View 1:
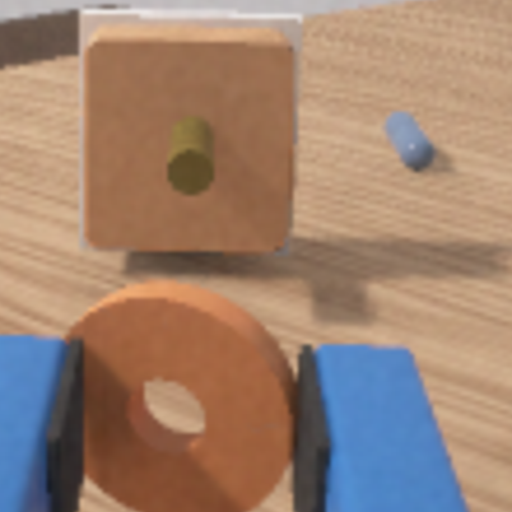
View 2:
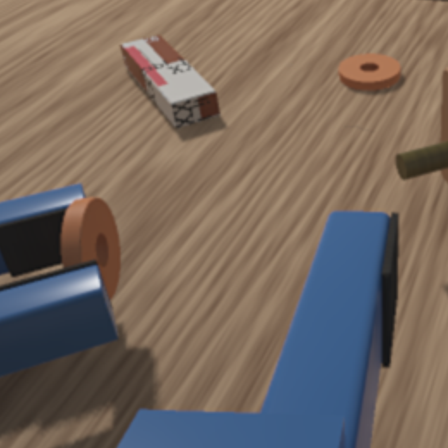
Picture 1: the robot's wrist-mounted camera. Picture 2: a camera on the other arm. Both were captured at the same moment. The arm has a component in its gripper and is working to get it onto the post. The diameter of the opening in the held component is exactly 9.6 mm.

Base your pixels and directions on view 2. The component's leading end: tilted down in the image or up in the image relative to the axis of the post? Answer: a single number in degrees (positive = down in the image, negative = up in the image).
10
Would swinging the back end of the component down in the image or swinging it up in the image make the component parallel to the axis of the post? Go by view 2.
down
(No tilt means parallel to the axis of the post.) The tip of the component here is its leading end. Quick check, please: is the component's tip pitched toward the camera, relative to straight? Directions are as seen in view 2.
Yes
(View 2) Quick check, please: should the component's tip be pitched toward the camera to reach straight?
No
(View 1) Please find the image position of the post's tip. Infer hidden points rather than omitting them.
(190, 172)
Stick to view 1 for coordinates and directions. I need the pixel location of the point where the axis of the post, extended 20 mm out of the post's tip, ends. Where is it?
(189, 205)
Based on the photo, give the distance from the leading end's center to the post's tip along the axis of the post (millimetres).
92.1
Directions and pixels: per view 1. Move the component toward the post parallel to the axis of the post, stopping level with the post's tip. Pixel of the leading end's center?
(190, 175)
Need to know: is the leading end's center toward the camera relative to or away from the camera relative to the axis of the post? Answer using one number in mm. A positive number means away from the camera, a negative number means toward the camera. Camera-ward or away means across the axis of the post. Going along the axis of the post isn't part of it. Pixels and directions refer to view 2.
0.4
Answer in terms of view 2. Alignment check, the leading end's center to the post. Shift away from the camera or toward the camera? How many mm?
0.4 mm toward
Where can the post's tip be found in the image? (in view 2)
(401, 167)
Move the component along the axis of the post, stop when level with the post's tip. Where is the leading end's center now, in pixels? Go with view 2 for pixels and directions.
(401, 168)
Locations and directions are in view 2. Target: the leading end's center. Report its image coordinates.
(102, 250)
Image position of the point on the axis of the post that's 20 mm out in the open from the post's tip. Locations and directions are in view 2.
(343, 182)
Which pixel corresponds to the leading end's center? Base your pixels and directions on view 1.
(181, 397)
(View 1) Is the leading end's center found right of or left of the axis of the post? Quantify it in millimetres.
0.0 mm
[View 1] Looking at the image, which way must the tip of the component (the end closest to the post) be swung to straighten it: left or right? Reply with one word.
left
